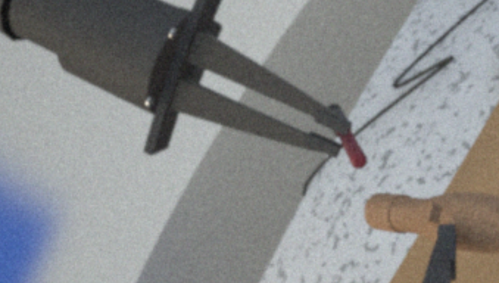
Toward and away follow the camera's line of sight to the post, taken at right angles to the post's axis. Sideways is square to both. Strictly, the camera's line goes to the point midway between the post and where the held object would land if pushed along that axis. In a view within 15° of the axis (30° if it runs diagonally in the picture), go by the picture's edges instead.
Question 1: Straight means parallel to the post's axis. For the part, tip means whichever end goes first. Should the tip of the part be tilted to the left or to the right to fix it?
The tip should be tilted to the right.
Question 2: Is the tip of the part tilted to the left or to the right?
The tip is tilted to the left.
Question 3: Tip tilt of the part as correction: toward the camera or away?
As correction, the tip should be tilted 4° toward the camera.
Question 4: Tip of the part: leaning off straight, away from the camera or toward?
Away
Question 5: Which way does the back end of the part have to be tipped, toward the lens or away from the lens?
Away from the lens
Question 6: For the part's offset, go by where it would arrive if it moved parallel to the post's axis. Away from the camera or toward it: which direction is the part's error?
Away from the camera.
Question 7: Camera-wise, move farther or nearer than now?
Nearer
